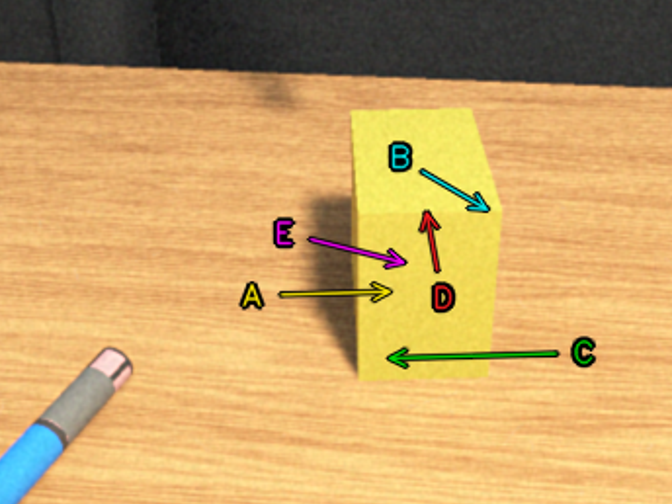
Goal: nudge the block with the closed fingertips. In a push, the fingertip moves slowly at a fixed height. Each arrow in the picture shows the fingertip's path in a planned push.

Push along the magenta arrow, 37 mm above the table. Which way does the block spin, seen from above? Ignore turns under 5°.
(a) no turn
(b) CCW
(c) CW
b

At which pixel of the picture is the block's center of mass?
[417, 239]

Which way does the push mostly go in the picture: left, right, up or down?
right

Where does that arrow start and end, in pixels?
From [310, 239] to [403, 262]
